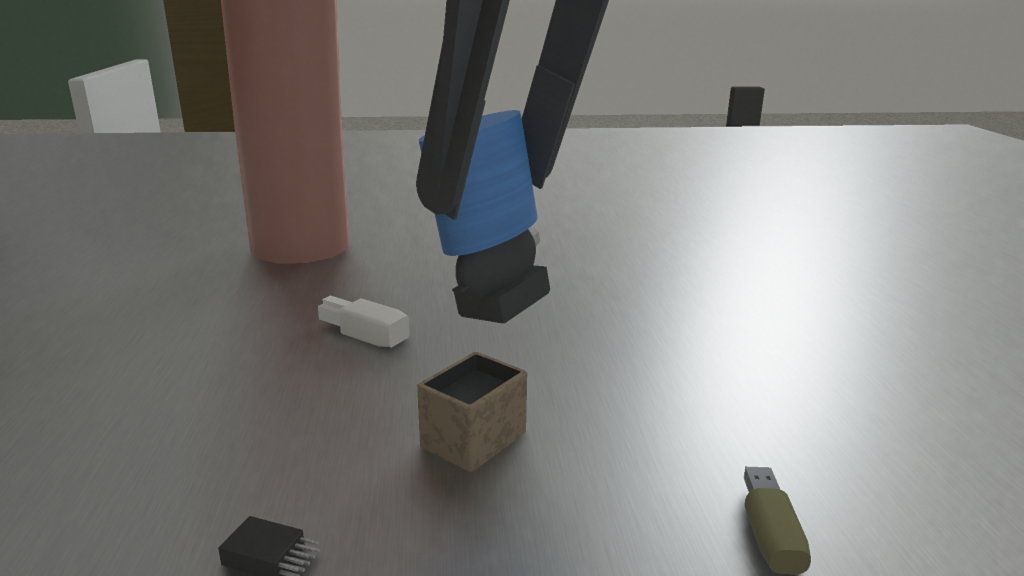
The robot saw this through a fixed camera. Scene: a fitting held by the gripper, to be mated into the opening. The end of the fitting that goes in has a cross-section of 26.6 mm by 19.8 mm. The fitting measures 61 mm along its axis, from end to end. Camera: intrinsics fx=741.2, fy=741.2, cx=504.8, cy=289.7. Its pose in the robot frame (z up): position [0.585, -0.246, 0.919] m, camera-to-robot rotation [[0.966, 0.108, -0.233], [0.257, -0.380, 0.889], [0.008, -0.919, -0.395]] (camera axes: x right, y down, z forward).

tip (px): (505, 304)
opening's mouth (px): (473, 377)
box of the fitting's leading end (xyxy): [460, 287, 549, 323]
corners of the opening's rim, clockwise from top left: (422, 384), (475, 353), (521, 371), (469, 405)
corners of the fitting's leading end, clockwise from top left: (460, 316), (506, 287), (549, 293), (504, 323)
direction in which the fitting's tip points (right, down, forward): [0.17, 0.92, 0.36]
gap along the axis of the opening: 22.8 mm
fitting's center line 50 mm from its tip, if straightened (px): (506, 158)
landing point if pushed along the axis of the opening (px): (505, 364)
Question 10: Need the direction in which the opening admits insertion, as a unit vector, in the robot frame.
[0.00, 0.00, -1.00]
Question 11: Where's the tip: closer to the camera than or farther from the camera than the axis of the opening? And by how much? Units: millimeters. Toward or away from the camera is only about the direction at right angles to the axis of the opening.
farther, 9.5 mm
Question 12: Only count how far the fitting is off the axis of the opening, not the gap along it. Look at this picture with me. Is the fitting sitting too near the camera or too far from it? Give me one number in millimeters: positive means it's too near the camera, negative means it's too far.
-9.5 mm
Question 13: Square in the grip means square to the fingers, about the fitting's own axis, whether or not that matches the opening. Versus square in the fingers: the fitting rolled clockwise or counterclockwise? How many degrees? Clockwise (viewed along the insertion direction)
clockwise, 0.4 degrees
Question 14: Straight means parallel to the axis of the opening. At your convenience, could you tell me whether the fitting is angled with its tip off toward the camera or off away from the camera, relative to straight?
Toward
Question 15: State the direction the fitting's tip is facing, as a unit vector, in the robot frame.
[0.18, 0.02, -0.98]
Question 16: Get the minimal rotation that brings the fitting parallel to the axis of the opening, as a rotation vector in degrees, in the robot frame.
[-1, 11, 0]
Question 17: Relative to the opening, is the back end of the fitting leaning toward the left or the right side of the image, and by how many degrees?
Toward the left side, 10.4 degrees
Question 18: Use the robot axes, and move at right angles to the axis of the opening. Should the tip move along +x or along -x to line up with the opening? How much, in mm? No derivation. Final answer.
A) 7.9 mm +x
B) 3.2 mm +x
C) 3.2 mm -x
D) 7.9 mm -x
D
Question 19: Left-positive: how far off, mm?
-11.0 mm
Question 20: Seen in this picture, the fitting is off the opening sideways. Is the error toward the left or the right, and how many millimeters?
Toward the right, 11.0 mm
